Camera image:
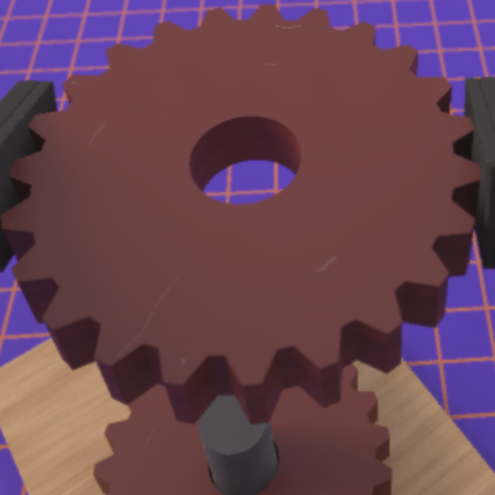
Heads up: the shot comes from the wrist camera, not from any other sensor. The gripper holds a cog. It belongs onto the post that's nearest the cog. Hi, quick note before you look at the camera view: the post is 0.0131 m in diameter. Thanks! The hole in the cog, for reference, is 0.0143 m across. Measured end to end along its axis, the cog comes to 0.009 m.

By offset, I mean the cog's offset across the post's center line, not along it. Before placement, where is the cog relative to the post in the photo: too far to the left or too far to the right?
It's too far to the right.
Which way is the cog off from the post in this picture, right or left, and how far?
Right, 9.5 mm
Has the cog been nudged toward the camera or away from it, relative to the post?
Toward it
